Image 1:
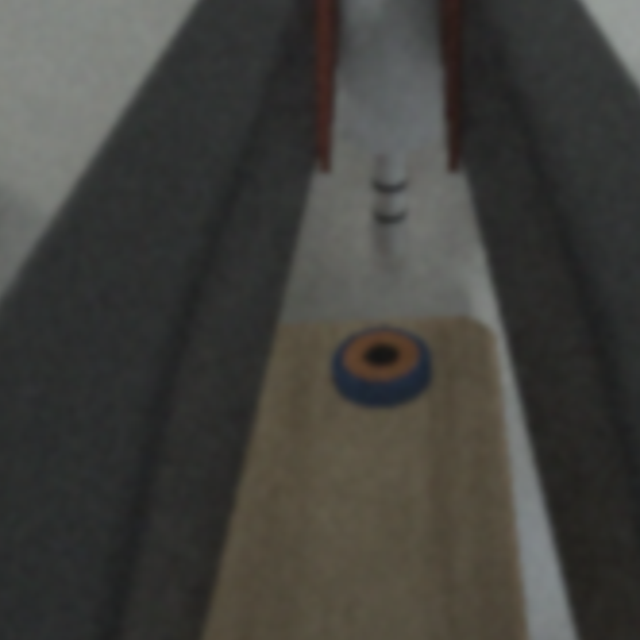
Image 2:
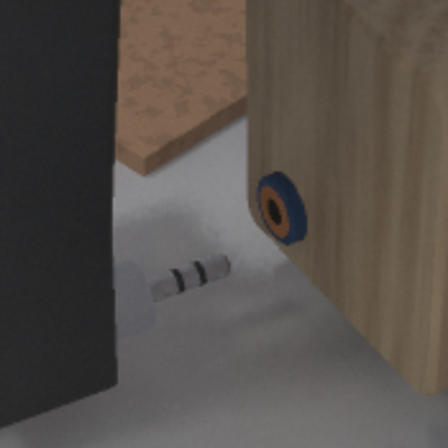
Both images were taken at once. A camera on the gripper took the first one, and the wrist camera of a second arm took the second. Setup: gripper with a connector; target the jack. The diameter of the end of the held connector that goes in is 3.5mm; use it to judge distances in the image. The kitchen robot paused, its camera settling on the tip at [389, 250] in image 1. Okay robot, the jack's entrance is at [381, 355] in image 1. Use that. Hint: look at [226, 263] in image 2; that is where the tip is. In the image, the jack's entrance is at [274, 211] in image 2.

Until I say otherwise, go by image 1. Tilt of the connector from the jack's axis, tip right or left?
Left
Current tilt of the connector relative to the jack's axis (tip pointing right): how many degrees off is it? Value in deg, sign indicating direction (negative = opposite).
-3
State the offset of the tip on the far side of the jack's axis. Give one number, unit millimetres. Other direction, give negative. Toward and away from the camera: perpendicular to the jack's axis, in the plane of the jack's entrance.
7.0
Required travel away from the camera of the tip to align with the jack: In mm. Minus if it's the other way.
-7.0
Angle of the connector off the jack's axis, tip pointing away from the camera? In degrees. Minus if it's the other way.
0
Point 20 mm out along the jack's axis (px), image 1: [370, 178]
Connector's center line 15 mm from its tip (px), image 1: [389, 120]
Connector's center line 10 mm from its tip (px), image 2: [164, 285]
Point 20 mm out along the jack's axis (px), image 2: [152, 259]
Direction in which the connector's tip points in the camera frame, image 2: [0.86, -0.38, 0.33]
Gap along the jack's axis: 7.3 mm
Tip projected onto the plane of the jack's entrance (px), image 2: [270, 246]
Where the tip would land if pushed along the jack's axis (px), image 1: [392, 312]
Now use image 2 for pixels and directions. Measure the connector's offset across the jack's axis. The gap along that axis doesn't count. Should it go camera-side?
Yes.
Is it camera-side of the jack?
No.
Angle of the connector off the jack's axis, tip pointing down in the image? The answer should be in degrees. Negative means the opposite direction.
2
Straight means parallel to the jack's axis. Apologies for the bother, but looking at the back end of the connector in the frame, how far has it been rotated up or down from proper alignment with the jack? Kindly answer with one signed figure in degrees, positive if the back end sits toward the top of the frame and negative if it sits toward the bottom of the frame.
+2°
